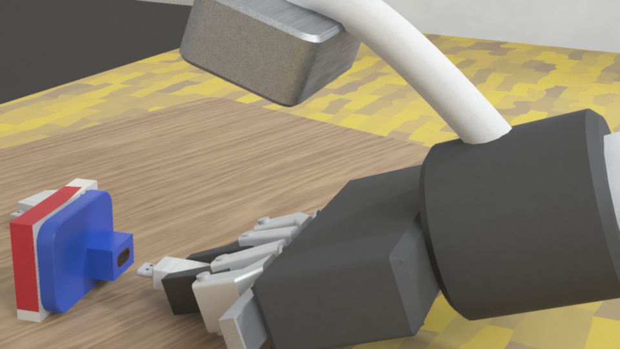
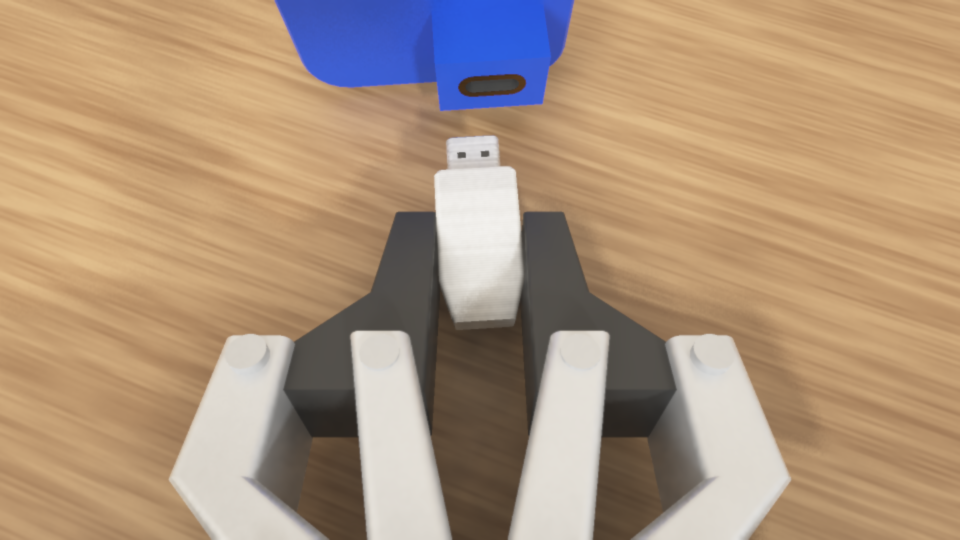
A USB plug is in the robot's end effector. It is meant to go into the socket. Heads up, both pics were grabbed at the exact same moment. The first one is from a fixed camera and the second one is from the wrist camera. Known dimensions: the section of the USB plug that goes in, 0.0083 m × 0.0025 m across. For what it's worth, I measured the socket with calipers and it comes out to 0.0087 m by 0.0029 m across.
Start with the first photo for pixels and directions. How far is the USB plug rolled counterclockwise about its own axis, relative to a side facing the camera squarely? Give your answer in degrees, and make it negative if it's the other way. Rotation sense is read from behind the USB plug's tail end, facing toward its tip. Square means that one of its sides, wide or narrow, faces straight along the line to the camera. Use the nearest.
+27
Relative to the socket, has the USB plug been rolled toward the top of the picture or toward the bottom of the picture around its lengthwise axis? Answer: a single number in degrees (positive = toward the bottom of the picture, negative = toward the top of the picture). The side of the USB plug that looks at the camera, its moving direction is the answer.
0
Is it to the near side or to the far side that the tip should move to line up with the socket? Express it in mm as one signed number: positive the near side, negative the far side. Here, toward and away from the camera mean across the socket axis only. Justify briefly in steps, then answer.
The first photo: tip at [140, 269], socket at [123, 257]
The second photo: tip at [472, 139], socket at [492, 85]
Let g be the gap along the axis, d the offset away from the first photo's camera, and s the offset downward in the first photo
s ≈ 3.5 mm
In the first photo it looks 6.7 mm out along the axis: 0.92 g + 0.4 d = 6.7
In the second photo it looks -4.0 mm across the axis (right is positive): 0.86 d - 0.51 s = -4.0
Solving: g = 8.4 mm, d = -2.6 mm
Answer: -2.6
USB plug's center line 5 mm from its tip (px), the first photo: [153, 271]
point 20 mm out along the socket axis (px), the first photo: [174, 263]
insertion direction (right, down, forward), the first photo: [-0.97, -0.10, 0.23]
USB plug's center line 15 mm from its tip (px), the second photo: [478, 227]
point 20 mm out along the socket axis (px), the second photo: [503, 197]
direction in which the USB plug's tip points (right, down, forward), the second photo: [-0.06, -0.96, 0.29]
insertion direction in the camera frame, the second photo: [-0.08, -0.94, 0.32]
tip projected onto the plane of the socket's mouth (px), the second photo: [468, 94]
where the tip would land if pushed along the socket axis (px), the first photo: [119, 266]
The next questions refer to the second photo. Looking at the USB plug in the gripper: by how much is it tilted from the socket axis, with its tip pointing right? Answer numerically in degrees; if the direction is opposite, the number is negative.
+1
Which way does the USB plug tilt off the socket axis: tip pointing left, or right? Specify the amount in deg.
1 degree right
